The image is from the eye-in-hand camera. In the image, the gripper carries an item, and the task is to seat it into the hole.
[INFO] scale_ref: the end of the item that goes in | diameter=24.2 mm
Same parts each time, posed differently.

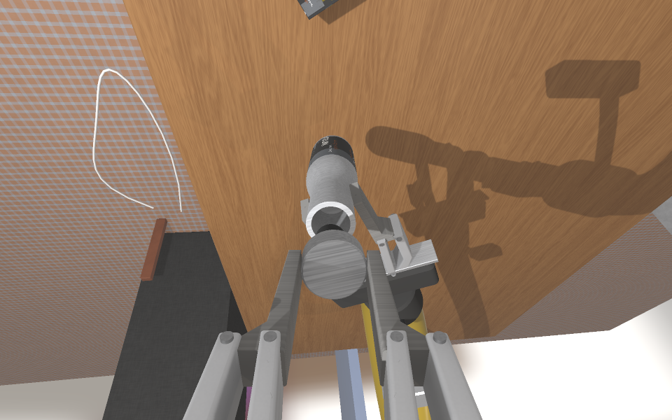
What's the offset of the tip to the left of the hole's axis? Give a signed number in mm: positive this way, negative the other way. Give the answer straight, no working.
0.0
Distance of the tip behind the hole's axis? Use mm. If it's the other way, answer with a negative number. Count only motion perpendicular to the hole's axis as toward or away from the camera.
+6.0
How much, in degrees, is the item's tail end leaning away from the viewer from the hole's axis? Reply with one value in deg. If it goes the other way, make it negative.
-6
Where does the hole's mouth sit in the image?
(330, 224)
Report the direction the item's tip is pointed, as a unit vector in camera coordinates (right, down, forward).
[-0.07, -0.33, 0.94]
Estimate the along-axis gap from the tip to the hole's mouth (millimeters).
7.1

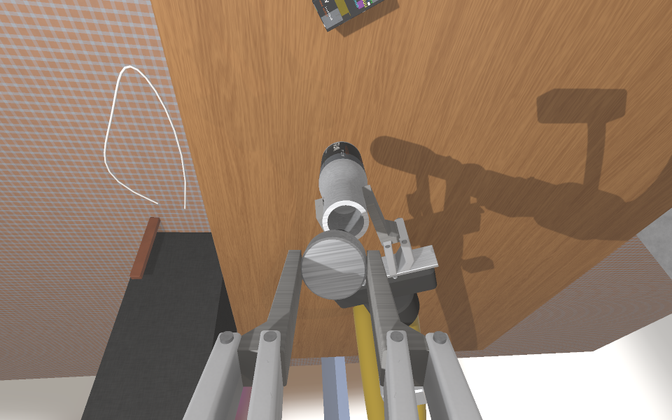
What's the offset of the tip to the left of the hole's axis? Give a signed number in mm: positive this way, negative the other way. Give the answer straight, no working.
+4.9
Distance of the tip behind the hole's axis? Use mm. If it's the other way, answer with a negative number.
+4.5
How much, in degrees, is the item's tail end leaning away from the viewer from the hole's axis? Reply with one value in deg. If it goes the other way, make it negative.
-11
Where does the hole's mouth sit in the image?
(345, 222)
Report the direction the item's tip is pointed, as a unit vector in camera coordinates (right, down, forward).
[0.07, -0.22, 0.97]
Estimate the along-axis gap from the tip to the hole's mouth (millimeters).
21.6

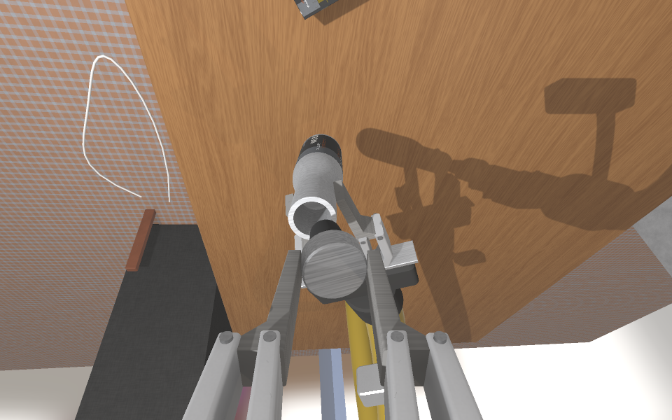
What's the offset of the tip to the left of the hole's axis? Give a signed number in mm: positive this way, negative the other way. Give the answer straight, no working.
-9.0
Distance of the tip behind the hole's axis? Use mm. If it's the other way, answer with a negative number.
+1.3
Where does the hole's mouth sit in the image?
(312, 219)
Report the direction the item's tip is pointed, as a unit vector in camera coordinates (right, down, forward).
[-0.16, -0.42, 0.89]
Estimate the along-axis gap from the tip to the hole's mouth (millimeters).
15.1

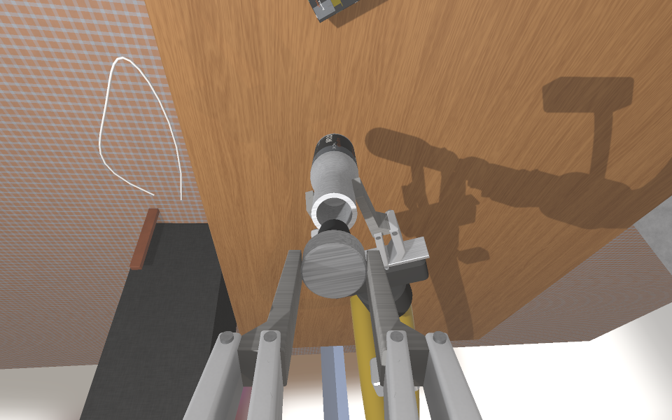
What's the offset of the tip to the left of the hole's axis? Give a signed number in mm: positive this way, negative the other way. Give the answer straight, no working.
0.0
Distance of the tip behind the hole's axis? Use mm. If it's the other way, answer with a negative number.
0.0
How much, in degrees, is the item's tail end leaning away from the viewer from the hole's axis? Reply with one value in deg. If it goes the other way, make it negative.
0
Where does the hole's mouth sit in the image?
(334, 214)
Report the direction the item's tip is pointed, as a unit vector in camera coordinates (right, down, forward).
[-0.01, -0.43, 0.90]
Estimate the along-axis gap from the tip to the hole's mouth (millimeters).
26.3

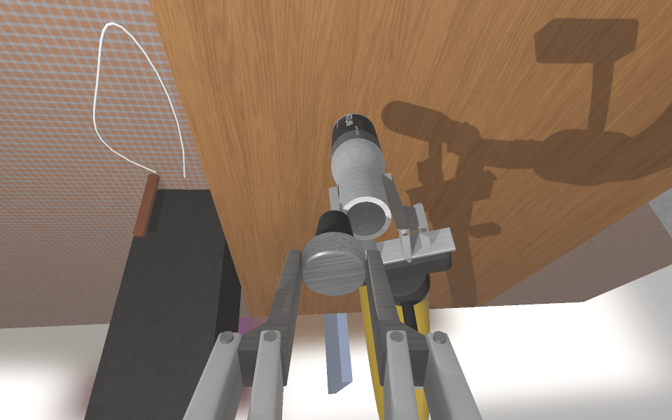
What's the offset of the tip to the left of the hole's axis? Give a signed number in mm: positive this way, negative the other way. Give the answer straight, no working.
+19.0
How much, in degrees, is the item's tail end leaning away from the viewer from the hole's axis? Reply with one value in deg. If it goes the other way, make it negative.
+6
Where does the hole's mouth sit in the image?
(365, 219)
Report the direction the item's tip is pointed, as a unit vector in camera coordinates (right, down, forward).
[-0.01, -0.61, 0.79]
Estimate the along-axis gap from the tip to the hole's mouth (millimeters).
2.6

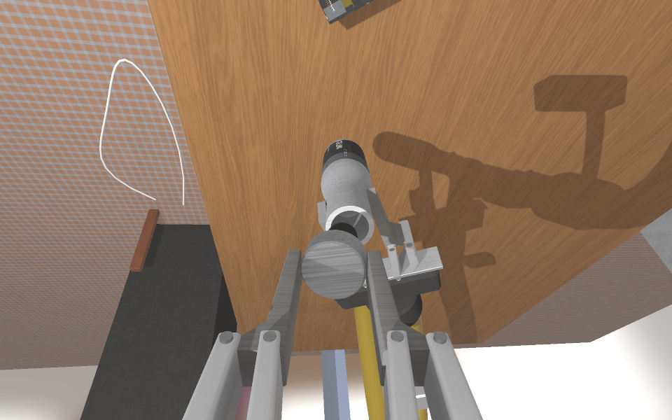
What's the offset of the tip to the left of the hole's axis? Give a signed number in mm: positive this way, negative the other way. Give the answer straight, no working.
+5.0
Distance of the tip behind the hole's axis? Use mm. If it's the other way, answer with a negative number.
-0.4
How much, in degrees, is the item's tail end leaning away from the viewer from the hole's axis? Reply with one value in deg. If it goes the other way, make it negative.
-4
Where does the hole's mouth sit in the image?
(349, 227)
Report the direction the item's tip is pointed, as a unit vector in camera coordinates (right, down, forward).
[0.13, -0.36, 0.92]
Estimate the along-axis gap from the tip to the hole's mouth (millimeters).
11.2

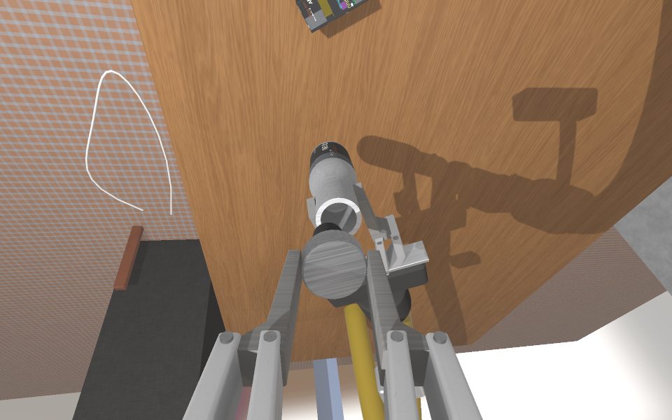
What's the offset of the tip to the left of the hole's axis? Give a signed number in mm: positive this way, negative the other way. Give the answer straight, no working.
+8.2
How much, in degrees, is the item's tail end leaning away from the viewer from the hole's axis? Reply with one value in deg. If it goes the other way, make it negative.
-2
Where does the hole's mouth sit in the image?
(338, 219)
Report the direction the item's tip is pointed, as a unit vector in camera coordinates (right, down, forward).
[-0.12, -0.36, 0.93]
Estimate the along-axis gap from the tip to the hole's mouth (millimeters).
23.6
